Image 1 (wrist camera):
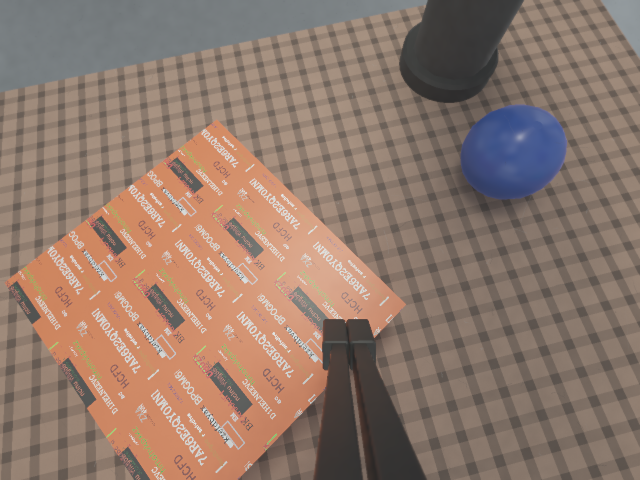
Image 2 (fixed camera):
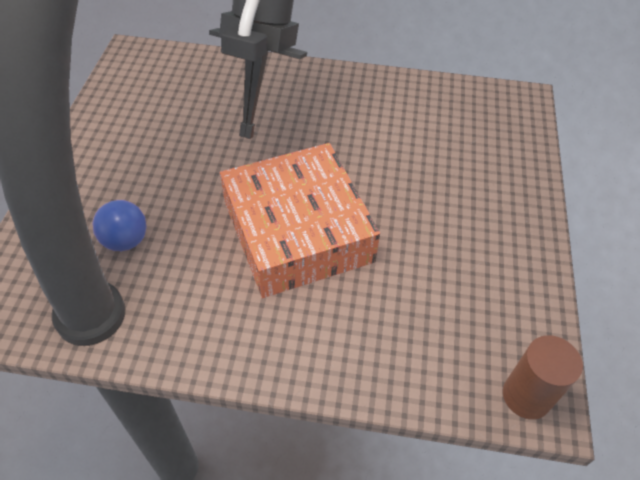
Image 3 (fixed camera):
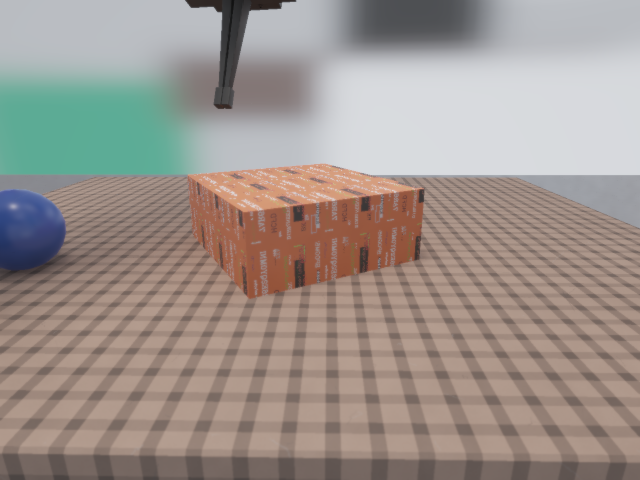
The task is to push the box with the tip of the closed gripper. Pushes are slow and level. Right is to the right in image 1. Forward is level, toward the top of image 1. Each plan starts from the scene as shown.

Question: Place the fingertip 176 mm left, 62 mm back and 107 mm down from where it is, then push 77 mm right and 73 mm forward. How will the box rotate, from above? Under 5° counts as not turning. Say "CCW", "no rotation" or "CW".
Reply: no rotation

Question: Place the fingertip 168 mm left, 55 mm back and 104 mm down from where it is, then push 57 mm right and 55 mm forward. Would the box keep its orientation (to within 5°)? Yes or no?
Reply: Yes

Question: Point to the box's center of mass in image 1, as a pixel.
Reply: (218, 299)

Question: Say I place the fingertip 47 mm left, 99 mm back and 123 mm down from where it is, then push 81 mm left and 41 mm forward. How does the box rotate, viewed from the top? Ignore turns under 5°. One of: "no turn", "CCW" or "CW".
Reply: CW

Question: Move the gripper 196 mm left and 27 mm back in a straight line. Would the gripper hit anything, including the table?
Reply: No
